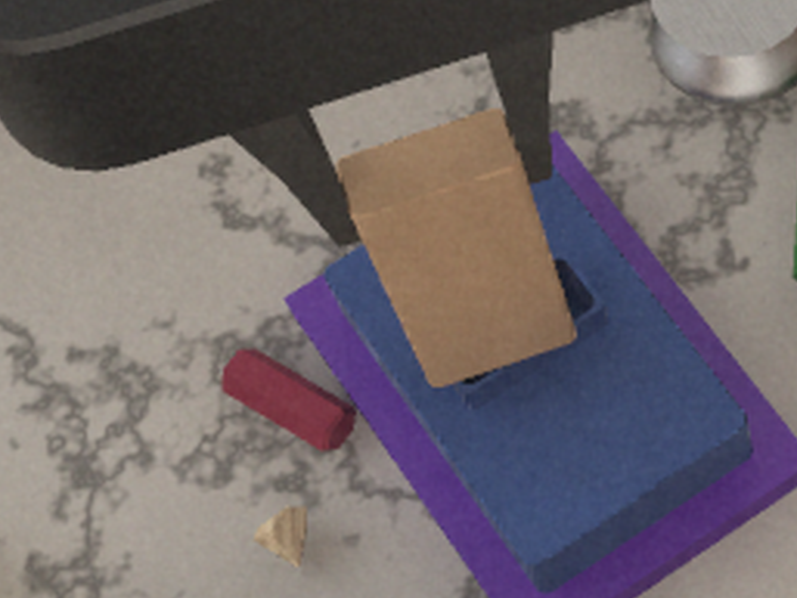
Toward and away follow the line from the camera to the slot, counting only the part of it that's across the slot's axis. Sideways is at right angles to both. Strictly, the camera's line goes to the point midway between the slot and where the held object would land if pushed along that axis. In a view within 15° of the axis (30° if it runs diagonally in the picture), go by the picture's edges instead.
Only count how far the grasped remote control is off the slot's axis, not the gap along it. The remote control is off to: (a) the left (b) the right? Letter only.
a
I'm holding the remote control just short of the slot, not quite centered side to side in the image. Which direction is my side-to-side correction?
Rightward.
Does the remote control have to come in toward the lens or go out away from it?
out
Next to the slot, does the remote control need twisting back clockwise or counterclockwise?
counterclockwise
